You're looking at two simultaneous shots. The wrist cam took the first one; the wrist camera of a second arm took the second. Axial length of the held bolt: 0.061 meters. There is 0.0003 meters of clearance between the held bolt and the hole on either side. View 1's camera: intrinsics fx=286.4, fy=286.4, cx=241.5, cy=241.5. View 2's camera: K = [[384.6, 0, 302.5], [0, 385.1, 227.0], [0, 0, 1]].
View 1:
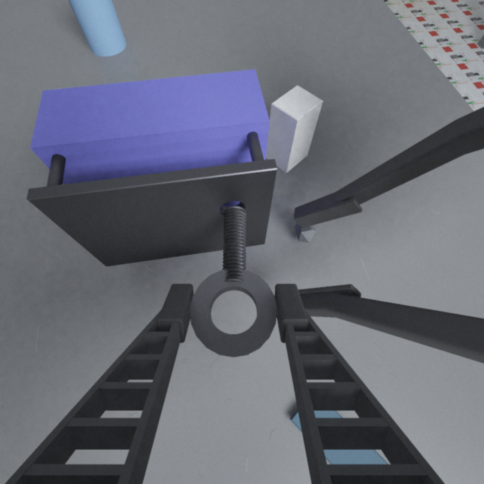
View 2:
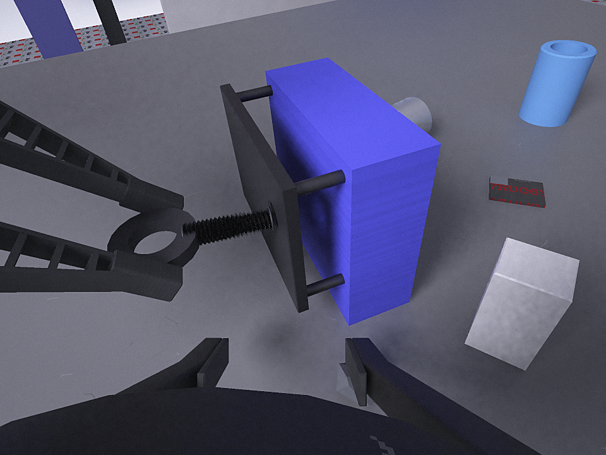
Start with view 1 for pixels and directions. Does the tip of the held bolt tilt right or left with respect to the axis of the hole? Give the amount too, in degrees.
Right, 8.9°

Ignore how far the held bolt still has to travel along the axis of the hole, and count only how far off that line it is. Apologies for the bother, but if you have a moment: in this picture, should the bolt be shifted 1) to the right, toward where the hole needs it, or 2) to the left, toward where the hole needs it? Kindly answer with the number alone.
2

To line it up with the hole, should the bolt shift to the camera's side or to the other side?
the camera's side
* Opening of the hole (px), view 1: (232, 209)
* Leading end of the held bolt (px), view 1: (235, 211)
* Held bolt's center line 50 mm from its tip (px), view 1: (233, 324)
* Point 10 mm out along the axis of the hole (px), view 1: (235, 228)
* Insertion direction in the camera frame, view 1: [-0.15, -0.89, 0.43]
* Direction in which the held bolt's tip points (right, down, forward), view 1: [0.00, -0.90, 0.44]
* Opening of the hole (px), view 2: (273, 214)
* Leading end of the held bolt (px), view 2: (272, 218)
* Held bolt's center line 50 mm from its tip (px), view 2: (141, 244)
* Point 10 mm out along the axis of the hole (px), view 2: (248, 221)
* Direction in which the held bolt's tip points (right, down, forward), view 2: [0.97, -0.20, 0.11]
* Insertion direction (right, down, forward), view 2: [0.93, -0.30, 0.22]
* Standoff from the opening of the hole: 0.8 mm
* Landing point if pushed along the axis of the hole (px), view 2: (274, 217)
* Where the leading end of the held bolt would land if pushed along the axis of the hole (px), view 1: (234, 209)
